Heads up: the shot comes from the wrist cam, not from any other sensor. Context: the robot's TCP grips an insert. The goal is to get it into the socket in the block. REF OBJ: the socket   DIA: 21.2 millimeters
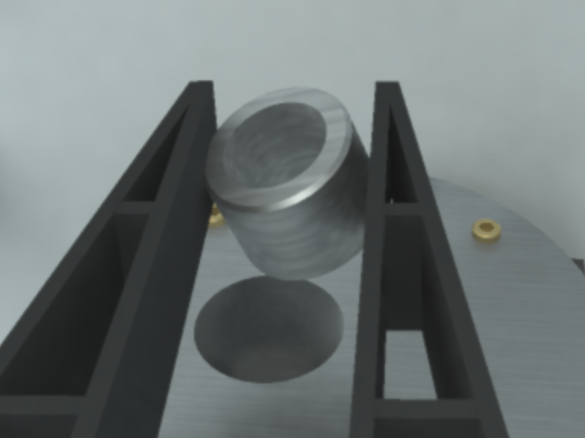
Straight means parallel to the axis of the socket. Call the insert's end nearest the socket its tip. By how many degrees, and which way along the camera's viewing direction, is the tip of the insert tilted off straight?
13° away from the camera
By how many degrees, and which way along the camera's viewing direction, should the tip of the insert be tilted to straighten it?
13° toward the camera
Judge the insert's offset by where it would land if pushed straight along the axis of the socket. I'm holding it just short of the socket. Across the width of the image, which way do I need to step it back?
To the left.
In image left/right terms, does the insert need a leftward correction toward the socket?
Yes
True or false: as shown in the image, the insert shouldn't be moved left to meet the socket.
False
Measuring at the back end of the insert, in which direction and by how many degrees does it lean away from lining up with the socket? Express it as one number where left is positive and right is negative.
+19°
